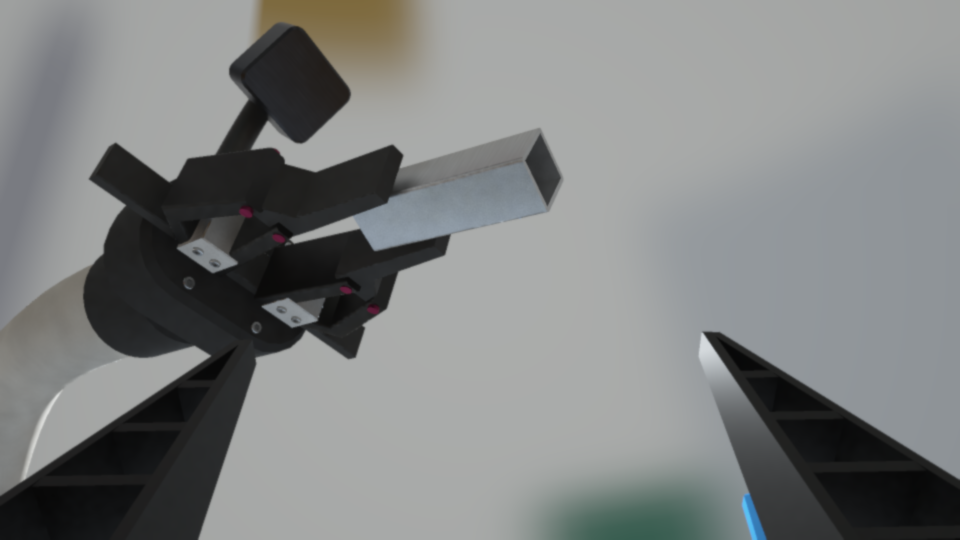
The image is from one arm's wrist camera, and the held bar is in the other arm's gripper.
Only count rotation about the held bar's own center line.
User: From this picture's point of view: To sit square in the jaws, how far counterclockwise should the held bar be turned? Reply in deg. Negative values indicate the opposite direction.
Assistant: +17

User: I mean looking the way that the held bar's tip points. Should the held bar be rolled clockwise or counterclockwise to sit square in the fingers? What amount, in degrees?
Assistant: 17 deg clockwise
